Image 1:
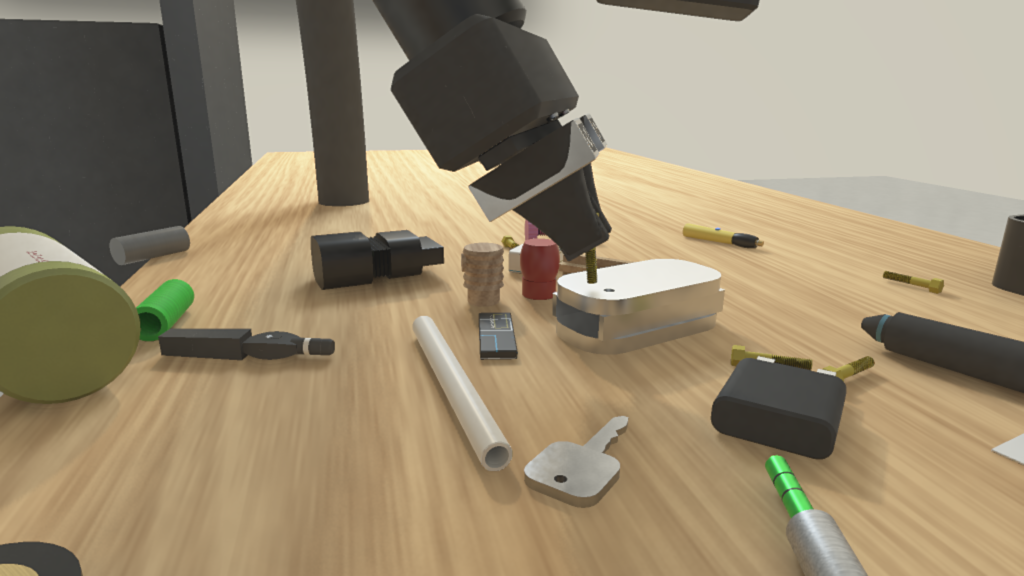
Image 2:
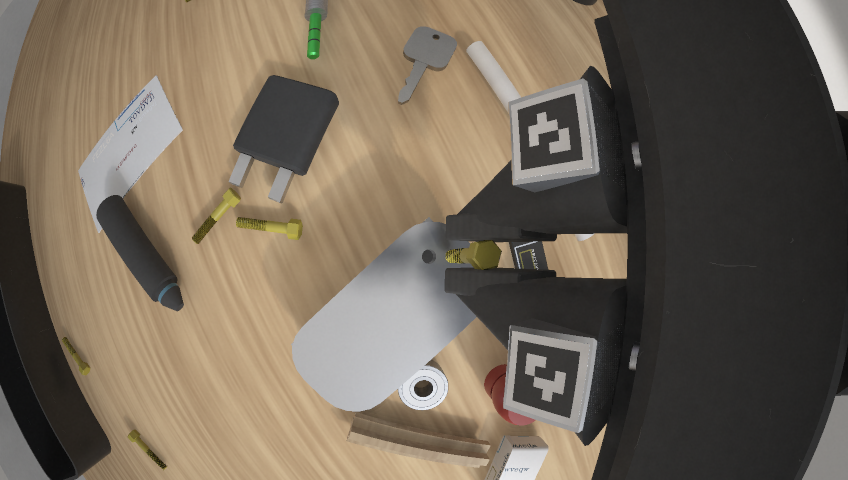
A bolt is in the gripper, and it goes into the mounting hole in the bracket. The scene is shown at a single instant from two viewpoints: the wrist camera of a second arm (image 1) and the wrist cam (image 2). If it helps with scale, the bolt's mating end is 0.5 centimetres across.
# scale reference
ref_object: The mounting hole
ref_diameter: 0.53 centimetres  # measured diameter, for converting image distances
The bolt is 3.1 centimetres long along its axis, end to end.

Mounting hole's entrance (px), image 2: (429, 256)
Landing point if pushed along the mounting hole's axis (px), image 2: (449, 256)
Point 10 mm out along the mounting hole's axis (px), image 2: (433, 256)

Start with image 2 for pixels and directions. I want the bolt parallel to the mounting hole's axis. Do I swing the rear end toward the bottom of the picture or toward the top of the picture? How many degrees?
1° down

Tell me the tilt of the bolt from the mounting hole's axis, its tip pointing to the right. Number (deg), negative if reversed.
-6
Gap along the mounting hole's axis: 3 mm
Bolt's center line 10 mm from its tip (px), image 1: (591, 260)
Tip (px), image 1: (592, 282)
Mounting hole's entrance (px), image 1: (609, 290)

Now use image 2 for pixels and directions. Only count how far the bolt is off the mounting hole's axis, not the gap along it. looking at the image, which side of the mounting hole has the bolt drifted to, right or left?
right
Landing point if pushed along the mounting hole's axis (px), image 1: (591, 289)
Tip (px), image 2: (451, 256)
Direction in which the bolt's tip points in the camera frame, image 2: [-0.23, 0.06, 0.97]
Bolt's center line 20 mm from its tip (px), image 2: (472, 255)
